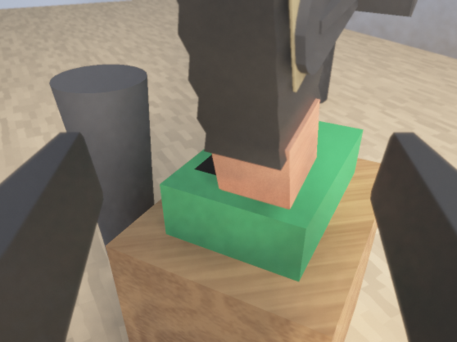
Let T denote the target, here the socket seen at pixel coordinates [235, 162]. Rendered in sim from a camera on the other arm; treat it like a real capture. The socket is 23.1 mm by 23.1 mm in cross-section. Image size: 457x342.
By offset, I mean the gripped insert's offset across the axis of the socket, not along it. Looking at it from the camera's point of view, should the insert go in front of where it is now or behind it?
behind

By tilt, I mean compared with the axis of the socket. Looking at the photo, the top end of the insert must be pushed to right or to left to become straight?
right

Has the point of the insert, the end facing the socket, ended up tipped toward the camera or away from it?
Away from it

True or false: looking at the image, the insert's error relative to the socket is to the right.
True

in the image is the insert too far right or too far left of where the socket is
too far right
